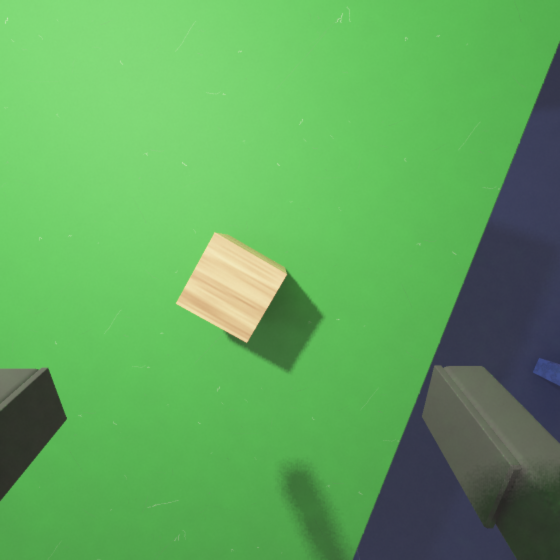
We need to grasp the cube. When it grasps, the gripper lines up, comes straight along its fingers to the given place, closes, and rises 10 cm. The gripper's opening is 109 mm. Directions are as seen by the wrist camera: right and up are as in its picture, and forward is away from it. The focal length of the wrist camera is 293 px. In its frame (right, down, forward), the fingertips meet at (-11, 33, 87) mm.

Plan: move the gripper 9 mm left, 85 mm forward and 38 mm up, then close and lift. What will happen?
The fingers miss it, and close on air.

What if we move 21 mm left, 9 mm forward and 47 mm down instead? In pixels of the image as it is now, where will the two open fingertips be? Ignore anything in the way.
(15, 528) and (349, 525)

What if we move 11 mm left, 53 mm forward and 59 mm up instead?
(119, 225) and (348, 225)

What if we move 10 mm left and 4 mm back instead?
(14, 398) and (399, 396)

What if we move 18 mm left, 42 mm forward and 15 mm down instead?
(91, 390) and (338, 389)

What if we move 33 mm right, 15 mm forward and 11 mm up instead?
(187, 344) and (499, 342)

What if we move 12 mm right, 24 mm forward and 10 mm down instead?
(137, 396) and (426, 394)
